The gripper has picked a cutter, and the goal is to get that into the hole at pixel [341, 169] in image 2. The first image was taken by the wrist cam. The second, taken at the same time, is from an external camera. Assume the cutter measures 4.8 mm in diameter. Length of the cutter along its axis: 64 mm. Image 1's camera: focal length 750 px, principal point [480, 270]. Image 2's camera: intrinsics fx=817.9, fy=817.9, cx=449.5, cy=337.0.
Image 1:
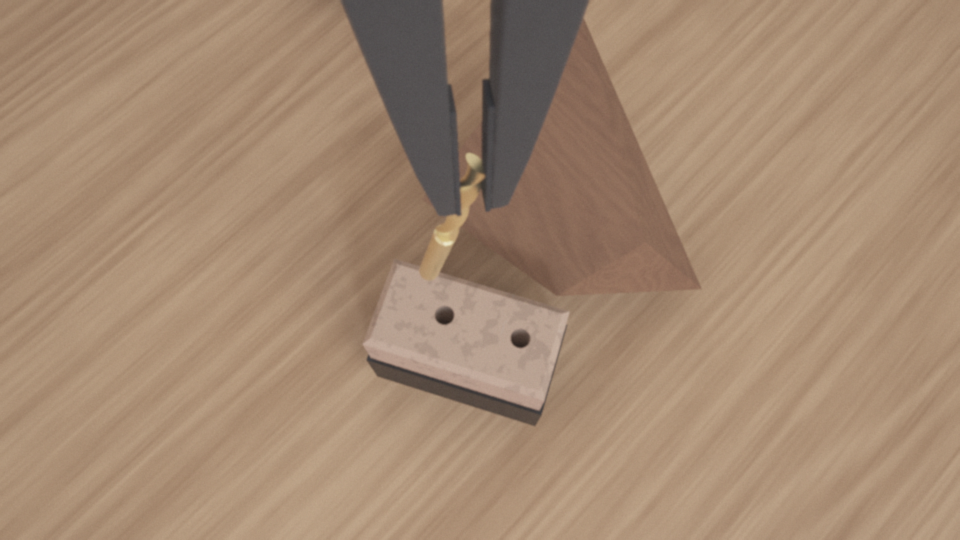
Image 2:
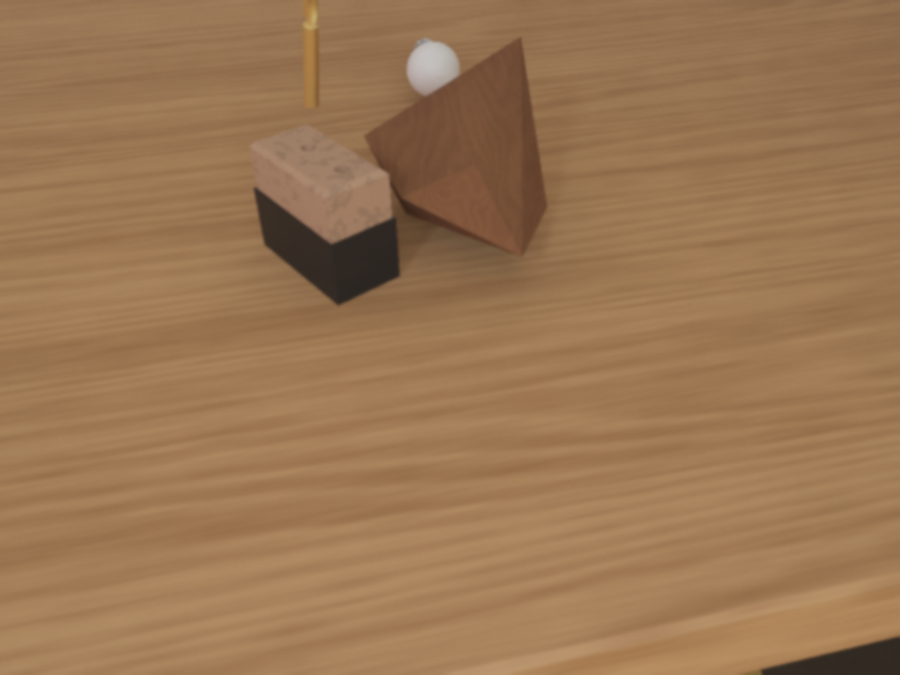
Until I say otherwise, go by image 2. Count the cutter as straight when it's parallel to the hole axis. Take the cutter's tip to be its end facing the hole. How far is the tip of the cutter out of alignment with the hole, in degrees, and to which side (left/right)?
6.0 degrees, left

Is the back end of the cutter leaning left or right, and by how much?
Right, 6.0°

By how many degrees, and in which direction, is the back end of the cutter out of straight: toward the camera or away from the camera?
9.1°, toward the camera

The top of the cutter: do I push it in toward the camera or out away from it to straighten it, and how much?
Out away from the camera, 9.1 degrees

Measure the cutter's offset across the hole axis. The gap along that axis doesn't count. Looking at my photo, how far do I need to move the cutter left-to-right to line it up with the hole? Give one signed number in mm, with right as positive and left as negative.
+7 mm

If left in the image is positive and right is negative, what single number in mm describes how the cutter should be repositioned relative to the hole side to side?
-7 mm

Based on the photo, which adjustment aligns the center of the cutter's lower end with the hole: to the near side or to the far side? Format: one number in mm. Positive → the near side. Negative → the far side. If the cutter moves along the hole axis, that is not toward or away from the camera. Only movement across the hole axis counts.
25

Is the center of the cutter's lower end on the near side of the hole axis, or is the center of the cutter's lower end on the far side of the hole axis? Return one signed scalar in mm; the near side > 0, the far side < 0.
-25
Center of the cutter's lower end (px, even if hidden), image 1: [428, 271]
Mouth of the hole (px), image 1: [520, 338]
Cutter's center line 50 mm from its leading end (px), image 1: [462, 195]
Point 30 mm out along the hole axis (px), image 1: [528, 305]
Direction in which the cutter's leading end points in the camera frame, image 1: [-0.19, 0.27, 0.94]
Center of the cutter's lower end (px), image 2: [312, 105]
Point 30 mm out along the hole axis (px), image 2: [331, 77]
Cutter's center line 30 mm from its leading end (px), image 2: [310, 19]
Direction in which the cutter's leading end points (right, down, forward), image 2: [-0.11, 0.67, 0.73]
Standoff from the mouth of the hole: 11 mm
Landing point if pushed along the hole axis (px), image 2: [316, 136]
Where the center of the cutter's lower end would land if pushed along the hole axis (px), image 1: [431, 285]

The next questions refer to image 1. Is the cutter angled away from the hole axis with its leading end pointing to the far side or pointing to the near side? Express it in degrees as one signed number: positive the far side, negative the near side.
2.7

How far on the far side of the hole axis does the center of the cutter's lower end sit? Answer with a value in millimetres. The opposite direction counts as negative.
14
